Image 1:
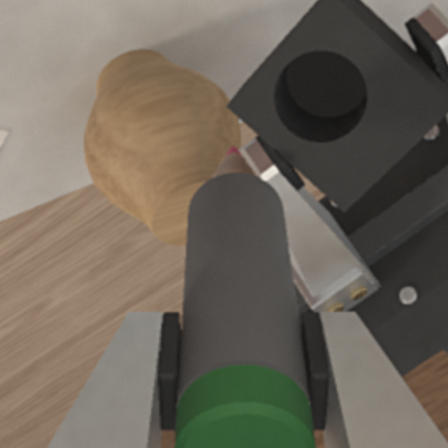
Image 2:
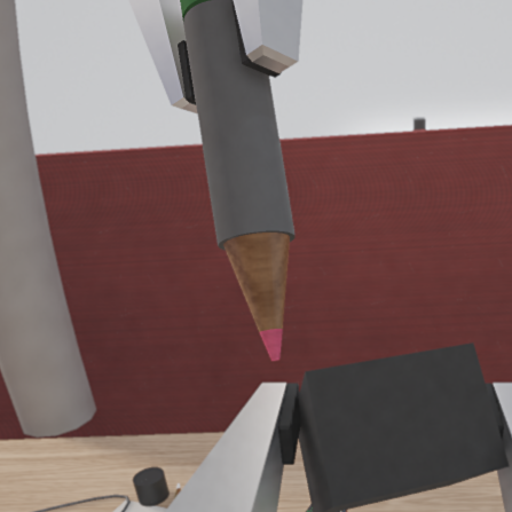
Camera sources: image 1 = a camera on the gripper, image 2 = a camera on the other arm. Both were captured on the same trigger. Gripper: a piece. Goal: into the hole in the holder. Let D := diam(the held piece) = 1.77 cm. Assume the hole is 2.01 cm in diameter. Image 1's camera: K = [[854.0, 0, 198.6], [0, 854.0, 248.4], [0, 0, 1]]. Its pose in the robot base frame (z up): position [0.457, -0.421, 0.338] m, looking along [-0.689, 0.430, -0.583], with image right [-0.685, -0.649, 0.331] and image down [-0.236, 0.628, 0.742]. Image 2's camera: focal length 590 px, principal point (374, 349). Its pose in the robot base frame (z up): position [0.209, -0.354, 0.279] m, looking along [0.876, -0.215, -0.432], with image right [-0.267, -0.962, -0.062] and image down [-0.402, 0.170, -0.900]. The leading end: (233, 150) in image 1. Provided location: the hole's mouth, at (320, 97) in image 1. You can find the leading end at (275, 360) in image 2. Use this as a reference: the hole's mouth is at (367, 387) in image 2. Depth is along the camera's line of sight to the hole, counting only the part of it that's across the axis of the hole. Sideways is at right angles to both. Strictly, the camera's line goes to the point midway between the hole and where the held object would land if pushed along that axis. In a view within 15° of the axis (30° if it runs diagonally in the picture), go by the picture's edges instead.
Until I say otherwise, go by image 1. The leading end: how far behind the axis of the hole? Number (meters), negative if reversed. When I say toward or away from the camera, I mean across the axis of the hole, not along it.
0.016

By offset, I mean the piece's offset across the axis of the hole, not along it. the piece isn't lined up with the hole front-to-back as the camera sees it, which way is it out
back, away from the camera

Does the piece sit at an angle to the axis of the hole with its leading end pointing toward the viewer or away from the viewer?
Toward

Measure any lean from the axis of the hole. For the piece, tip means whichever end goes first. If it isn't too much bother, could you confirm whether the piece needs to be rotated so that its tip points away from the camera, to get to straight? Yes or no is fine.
Yes

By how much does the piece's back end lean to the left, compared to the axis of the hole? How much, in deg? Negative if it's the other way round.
-14
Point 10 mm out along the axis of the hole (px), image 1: (315, 108)
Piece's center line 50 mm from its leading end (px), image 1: (238, 283)
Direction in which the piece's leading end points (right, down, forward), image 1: [0.02, -0.53, 0.85]
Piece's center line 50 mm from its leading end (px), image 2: (242, 148)
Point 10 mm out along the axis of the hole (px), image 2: (357, 344)
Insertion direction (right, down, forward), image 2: [0.23, 0.94, -0.27]
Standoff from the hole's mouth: 0.012 m
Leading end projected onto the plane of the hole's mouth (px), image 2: (285, 408)
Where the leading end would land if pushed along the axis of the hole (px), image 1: (242, 135)

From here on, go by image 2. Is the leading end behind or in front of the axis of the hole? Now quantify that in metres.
Behind, 0.004 m

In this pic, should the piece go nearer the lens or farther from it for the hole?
Nearer
